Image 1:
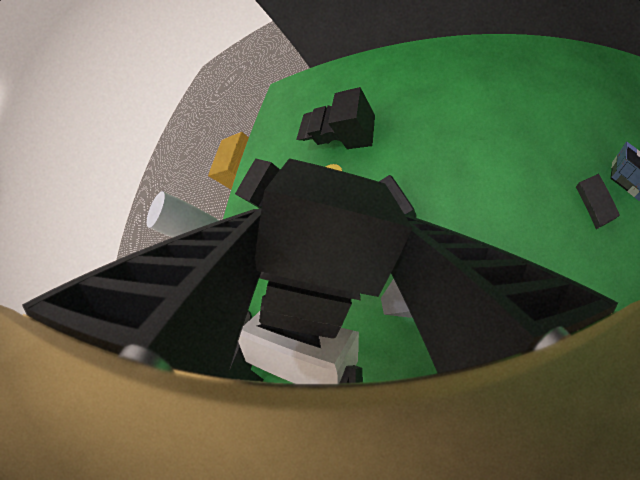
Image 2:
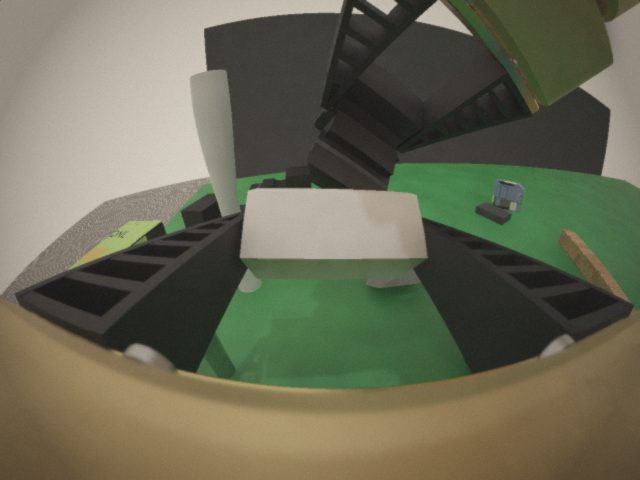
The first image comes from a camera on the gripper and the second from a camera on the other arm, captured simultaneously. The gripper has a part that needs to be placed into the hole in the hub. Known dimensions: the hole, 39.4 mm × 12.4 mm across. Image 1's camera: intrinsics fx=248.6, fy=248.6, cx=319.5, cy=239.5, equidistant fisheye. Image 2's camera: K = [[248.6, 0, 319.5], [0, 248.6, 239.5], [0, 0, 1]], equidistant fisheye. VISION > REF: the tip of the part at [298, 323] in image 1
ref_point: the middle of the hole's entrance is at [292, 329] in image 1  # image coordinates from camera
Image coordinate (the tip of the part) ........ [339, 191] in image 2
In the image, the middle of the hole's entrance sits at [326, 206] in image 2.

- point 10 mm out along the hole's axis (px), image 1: [289, 314]
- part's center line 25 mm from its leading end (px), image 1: [309, 287]
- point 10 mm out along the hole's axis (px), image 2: [326, 185]
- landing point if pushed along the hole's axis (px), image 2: [340, 205]
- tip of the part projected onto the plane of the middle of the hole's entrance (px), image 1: [299, 333]
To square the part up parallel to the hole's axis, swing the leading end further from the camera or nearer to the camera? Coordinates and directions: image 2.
further
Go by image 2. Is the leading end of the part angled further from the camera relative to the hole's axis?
no
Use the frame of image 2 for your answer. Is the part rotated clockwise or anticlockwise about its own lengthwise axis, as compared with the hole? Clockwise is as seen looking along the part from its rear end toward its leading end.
anticlockwise
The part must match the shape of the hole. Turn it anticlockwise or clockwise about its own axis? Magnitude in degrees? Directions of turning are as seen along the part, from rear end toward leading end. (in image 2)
clockwise, 25°
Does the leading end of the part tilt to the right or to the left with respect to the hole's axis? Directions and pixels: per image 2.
left
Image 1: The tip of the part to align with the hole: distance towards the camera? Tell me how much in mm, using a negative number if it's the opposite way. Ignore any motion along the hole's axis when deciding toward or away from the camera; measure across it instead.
-3.9
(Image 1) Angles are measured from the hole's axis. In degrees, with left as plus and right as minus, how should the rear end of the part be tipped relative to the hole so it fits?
+16°
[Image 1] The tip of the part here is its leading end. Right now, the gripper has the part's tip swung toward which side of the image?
Left
